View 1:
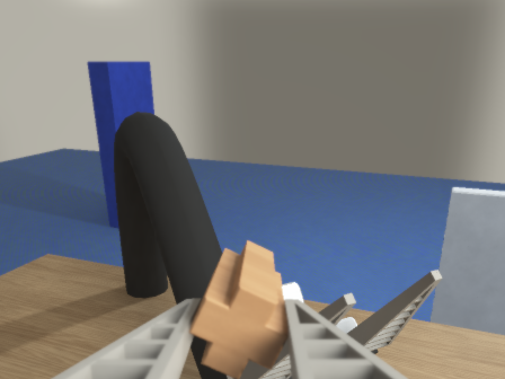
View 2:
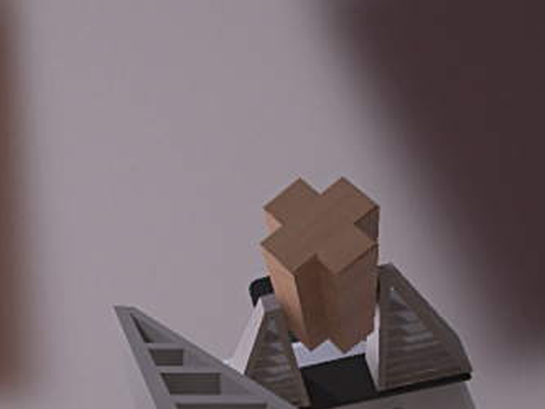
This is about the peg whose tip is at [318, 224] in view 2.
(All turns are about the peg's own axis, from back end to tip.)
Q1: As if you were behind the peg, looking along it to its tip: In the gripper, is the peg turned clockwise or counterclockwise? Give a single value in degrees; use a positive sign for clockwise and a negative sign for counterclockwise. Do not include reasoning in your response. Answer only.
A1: 25.8
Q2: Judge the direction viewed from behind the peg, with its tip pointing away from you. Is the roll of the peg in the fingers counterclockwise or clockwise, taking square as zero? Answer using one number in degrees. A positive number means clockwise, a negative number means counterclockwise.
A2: 25.8
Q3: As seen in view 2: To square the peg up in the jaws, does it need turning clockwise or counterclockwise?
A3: Clockwise
